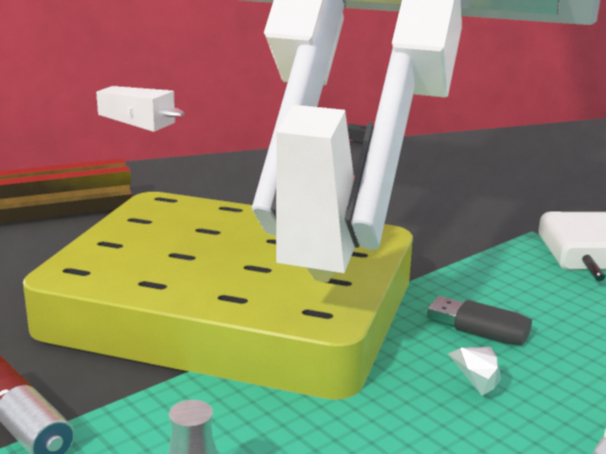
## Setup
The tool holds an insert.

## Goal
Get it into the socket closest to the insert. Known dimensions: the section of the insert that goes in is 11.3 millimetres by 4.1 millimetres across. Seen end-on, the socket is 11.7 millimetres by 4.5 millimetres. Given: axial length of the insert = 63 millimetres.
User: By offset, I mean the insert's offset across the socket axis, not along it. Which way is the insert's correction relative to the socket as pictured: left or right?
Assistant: Left
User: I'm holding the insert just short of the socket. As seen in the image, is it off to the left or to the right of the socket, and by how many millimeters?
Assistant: To the right, 1.1 mm
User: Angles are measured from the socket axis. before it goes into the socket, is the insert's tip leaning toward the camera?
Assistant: no
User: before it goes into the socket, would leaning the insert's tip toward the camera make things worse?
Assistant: no
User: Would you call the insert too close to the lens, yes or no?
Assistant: Yes
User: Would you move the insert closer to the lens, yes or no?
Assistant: No
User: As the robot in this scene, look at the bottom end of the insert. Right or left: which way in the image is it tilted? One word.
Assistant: right
